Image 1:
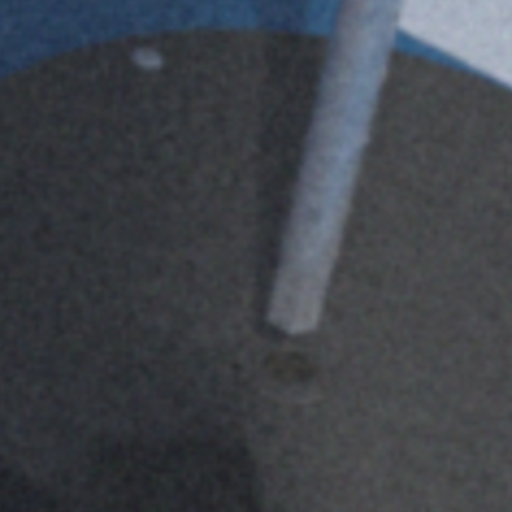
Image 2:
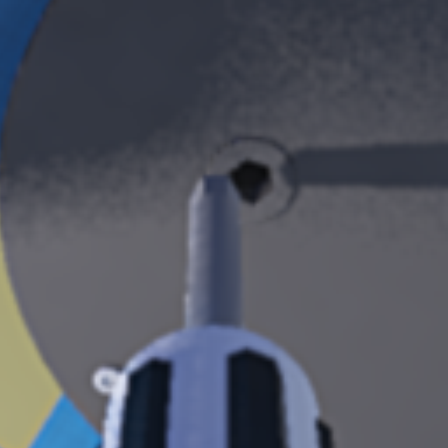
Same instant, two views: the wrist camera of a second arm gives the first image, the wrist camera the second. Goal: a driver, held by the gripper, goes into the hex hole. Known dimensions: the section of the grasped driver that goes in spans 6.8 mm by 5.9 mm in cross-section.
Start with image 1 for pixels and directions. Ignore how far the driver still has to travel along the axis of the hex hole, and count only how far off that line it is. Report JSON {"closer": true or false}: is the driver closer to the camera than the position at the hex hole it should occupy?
{"closer": true}
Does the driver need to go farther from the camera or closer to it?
Farther from the camera, by 5.5 mm.
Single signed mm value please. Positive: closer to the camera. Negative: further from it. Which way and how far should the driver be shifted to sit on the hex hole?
-5.5
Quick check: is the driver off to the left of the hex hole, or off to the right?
It's off to the left.
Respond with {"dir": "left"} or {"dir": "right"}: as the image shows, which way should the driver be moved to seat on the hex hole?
{"dir": "right"}
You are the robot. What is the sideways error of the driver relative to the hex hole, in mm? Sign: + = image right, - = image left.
-1.1 mm
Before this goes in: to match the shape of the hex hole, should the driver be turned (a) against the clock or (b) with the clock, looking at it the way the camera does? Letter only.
b
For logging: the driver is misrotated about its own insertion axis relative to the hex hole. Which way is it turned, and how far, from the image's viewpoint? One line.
counterclockwise 19.0 degrees
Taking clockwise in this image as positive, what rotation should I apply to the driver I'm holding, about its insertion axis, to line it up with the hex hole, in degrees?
+19.0°
